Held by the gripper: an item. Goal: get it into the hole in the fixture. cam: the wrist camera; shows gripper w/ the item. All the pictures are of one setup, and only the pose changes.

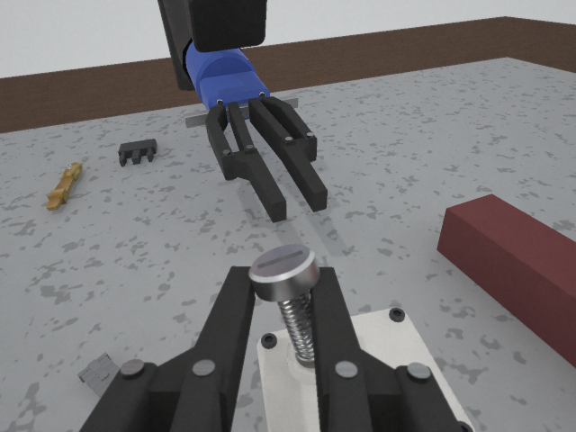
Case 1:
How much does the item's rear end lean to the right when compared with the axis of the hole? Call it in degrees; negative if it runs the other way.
-14
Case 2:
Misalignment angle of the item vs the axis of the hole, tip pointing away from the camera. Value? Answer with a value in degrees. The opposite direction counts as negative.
-14
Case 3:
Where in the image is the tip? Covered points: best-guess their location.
[311, 349]

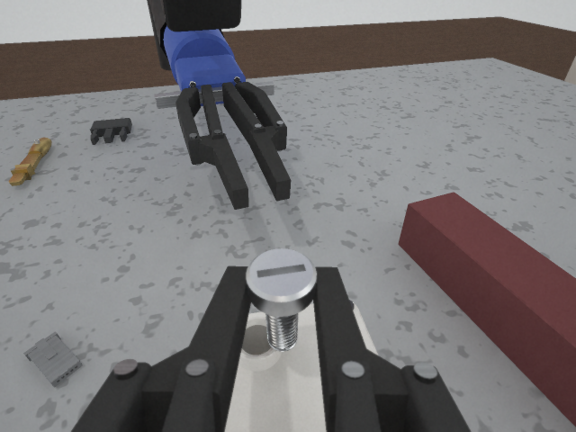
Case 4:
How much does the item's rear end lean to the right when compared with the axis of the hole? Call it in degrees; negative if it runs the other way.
0
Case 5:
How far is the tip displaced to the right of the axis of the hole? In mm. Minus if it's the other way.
10.0
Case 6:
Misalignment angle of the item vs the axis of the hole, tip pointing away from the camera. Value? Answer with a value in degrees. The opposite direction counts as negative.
2
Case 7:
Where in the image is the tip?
[282, 338]

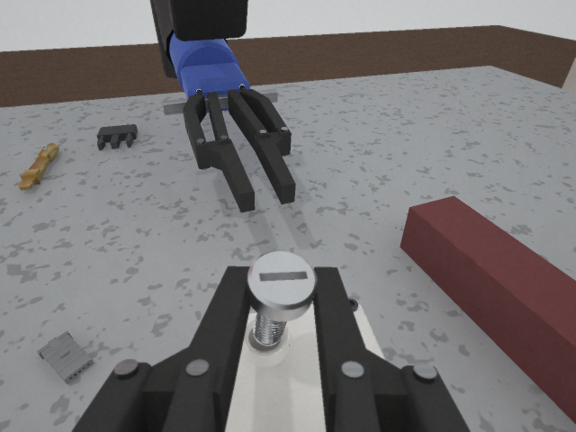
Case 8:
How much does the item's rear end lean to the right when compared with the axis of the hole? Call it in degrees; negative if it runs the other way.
9
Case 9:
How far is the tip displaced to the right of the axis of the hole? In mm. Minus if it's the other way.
1.1
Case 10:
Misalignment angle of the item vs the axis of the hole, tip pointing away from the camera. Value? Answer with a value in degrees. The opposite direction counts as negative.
10
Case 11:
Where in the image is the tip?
[267, 332]

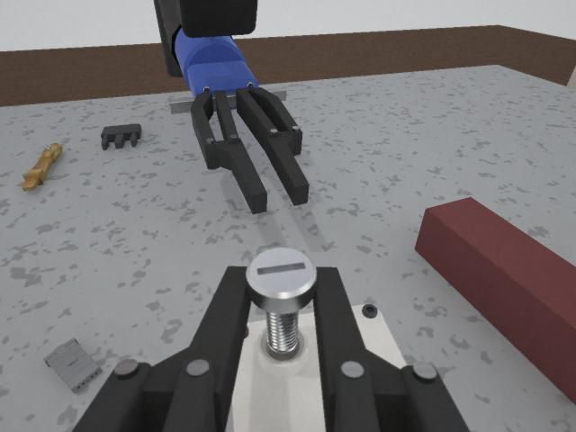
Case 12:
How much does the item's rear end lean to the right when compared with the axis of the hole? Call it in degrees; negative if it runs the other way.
0
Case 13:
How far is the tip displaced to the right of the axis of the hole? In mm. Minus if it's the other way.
0.0
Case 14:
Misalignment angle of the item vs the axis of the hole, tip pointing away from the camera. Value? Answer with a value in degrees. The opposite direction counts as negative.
0
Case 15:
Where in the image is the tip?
[282, 340]

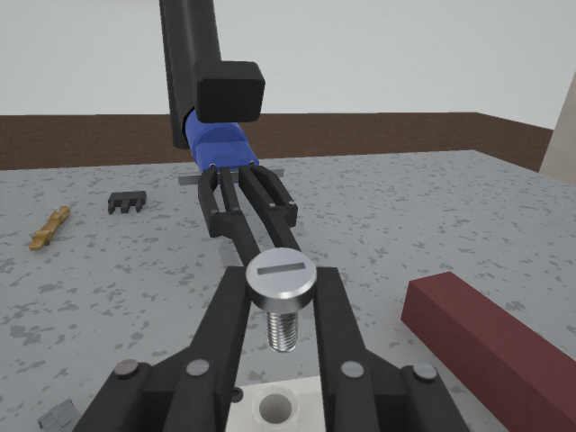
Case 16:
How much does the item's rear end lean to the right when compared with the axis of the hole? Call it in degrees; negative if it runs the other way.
-2
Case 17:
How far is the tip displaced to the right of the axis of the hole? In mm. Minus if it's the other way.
1.6
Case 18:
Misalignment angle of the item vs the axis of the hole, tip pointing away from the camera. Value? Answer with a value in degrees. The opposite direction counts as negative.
11
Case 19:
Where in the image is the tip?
[282, 340]

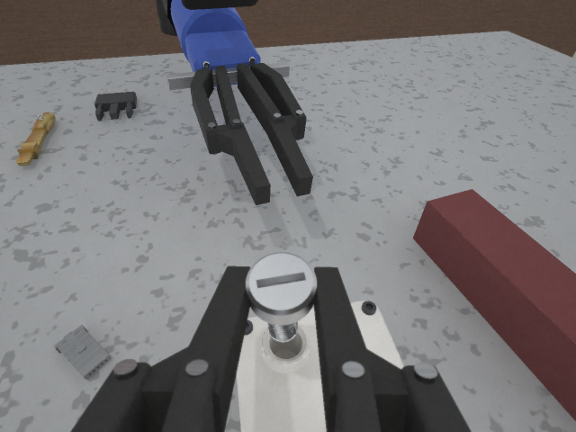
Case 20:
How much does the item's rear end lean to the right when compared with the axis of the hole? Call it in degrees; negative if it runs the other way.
-2
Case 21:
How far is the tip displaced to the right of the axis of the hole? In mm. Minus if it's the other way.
-1.3
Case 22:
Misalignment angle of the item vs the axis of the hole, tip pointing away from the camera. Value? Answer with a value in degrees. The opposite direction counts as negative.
7
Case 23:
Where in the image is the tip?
[283, 328]

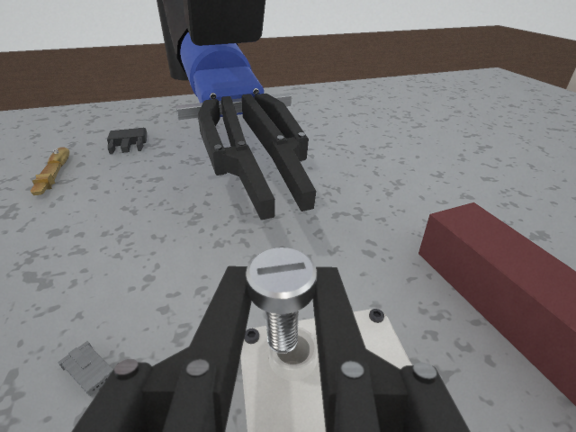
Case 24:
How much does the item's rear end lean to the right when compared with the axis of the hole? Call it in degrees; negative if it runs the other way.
0
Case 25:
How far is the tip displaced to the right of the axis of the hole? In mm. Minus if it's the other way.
-4.1
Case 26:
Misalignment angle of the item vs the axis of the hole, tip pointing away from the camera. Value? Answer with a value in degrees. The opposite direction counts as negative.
0
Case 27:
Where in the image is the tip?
[282, 340]

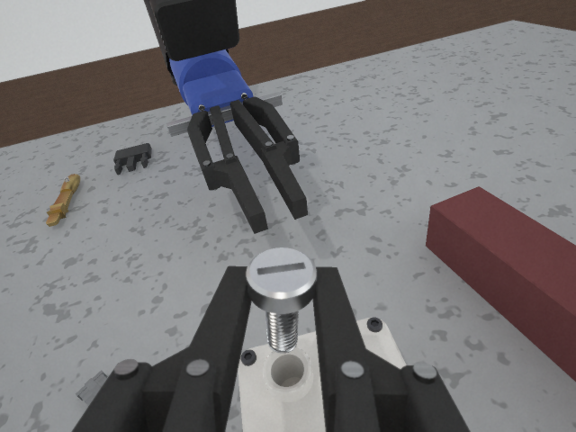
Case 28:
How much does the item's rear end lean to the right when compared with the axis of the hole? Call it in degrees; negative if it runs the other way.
9
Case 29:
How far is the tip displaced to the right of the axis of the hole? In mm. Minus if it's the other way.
1.4
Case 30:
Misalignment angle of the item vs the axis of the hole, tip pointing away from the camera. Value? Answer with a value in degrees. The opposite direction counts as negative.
0
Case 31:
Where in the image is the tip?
[282, 340]
